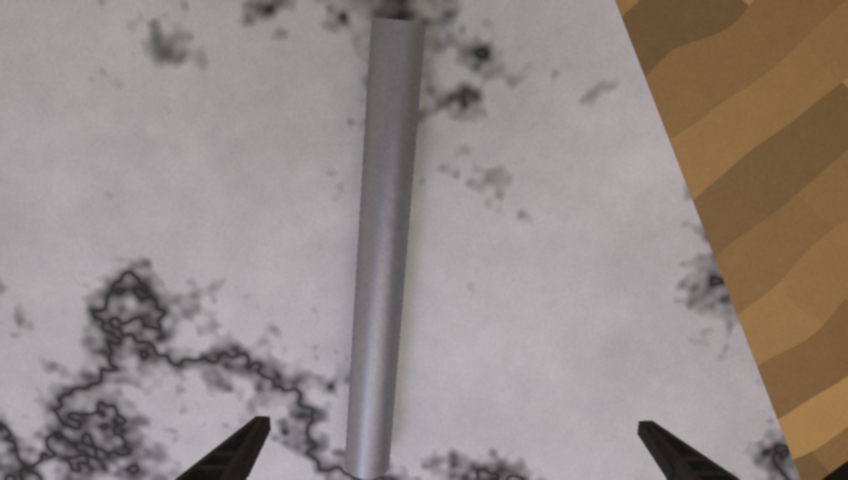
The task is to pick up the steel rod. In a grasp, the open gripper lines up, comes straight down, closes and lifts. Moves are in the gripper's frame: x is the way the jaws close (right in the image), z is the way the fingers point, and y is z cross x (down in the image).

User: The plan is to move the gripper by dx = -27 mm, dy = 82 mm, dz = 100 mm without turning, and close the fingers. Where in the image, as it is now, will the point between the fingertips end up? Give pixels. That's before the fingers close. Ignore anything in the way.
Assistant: (385, 455)

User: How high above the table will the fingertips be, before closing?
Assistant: 7 mm

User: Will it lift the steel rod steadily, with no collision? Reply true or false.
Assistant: false

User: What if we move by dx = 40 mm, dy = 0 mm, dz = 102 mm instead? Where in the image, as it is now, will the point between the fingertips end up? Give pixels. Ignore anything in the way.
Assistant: (528, 302)

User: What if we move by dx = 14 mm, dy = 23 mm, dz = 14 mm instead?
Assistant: (492, 462)
